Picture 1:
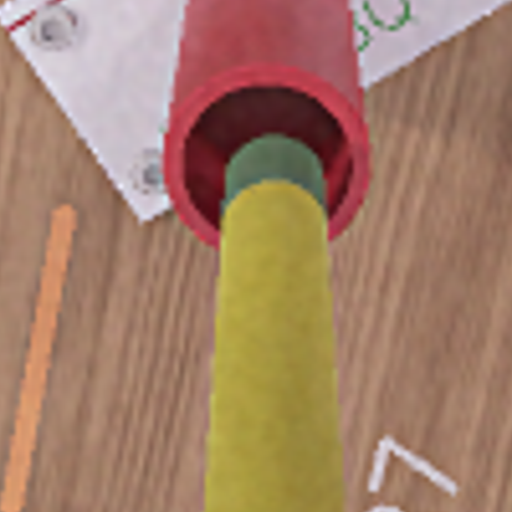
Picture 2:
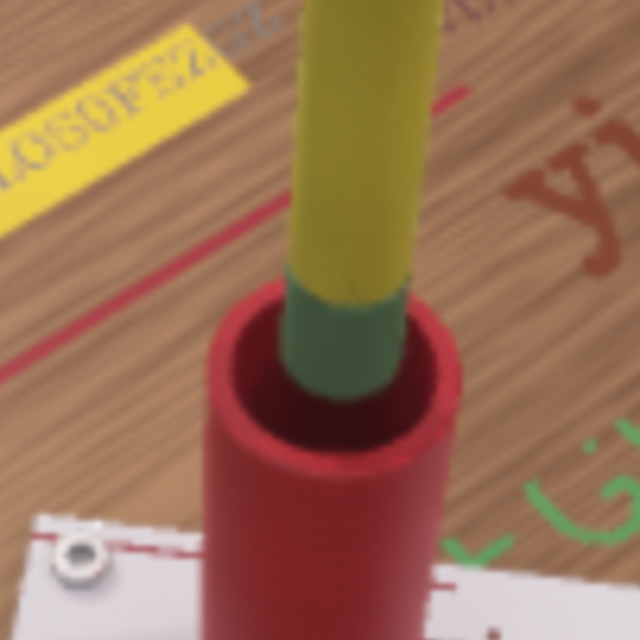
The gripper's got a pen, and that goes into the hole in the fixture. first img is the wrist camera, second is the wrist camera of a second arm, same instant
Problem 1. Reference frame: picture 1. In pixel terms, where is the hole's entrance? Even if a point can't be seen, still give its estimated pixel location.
(266,165)
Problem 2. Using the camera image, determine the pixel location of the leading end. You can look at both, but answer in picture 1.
(274,179)
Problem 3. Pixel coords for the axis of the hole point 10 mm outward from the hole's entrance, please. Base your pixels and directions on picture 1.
(266,200)
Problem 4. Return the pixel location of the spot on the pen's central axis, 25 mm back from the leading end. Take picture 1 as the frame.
(274,278)
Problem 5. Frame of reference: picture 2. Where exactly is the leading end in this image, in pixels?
(340,356)
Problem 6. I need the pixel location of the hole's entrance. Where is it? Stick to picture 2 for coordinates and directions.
(334,369)
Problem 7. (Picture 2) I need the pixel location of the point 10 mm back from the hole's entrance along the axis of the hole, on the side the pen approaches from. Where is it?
(340,298)
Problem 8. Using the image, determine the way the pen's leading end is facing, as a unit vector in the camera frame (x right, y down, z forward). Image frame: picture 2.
[0.00, 0.59, 0.80]
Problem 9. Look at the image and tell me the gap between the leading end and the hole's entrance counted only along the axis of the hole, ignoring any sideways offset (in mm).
3.0
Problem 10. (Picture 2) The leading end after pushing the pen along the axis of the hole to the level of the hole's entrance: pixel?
(338,376)
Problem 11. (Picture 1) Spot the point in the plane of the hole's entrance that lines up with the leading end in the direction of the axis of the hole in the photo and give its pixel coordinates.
(274,168)
